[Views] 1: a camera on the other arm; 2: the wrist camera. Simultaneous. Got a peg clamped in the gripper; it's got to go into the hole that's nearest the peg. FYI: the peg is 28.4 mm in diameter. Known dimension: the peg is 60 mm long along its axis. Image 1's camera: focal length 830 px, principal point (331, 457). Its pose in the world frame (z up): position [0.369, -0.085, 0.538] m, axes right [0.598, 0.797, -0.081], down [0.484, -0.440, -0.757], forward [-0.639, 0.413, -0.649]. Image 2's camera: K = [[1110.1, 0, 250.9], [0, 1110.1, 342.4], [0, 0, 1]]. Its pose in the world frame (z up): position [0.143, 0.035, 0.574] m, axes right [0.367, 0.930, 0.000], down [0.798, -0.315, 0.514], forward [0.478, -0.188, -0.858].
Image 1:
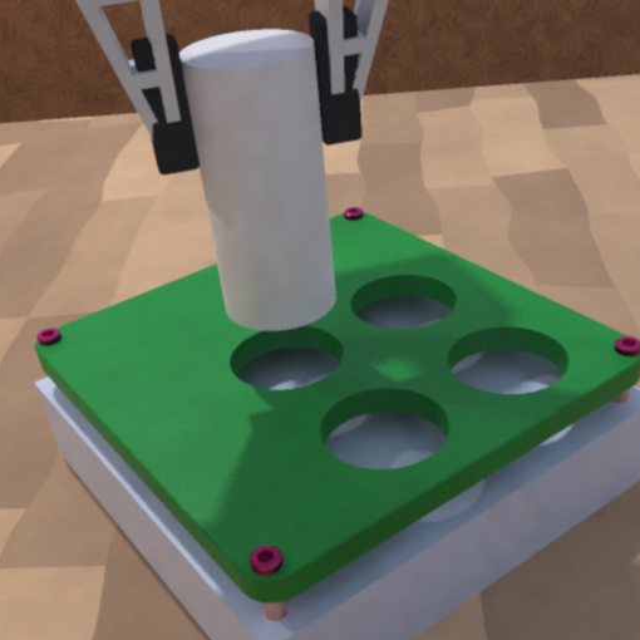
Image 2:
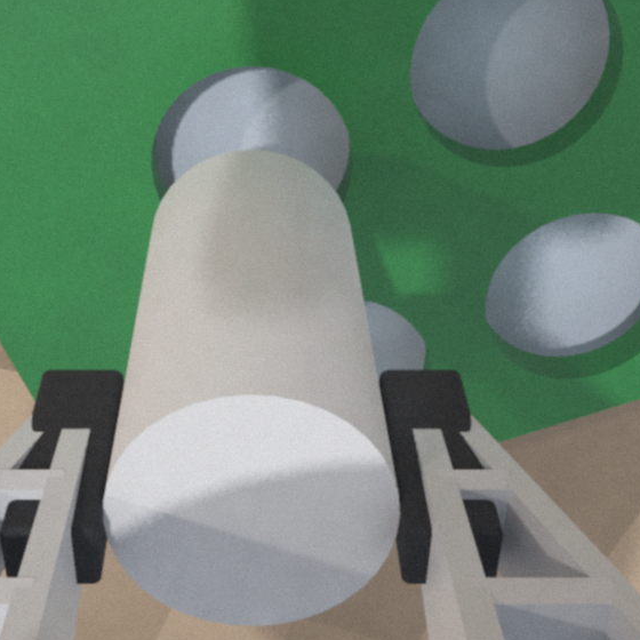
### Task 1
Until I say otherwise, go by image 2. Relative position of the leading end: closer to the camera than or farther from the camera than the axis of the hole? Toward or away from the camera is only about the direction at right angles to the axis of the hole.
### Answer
farther

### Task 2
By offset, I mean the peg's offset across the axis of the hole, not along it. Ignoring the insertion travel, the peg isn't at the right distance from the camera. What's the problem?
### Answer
It's too far from the camera.

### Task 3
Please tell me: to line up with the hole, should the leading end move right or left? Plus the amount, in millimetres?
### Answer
right, 0.1 mm

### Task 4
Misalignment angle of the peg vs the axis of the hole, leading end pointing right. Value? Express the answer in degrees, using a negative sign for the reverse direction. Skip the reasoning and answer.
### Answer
0
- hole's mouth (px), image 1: (286, 355)
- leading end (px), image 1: (280, 300)
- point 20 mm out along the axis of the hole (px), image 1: (277, 291)
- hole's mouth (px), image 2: (252, 165)
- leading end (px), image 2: (251, 244)
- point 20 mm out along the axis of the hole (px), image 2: (252, 219)
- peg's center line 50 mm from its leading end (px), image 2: (251, 456)
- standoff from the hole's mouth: 19.4 mm
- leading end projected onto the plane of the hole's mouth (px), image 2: (251, 190)
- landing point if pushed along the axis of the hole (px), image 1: (289, 363)

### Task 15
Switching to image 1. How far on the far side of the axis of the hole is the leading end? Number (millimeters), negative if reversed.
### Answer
-4.1

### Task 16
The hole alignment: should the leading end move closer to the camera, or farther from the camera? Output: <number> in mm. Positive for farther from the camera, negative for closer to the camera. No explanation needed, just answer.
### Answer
+4.1
